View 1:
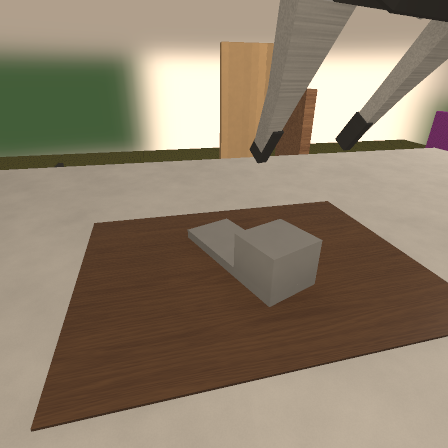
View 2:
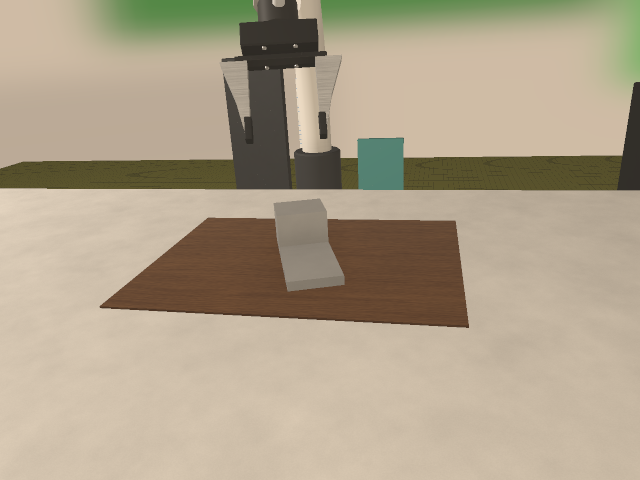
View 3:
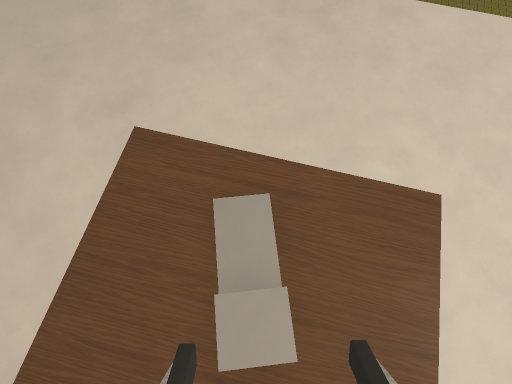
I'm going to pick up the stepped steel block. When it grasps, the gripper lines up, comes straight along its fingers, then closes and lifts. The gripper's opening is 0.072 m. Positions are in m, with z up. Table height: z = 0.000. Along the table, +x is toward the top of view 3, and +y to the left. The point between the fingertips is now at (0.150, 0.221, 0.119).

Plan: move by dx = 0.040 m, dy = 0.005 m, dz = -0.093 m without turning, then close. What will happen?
It's held firmly, and lifts cleanly.

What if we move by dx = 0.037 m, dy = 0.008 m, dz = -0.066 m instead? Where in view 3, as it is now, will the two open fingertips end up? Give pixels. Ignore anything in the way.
(204, 285) and (304, 284)

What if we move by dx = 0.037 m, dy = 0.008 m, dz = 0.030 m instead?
(173, 265) and (342, 262)

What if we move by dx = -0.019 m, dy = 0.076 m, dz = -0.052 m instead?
(81, 380) and (201, 377)
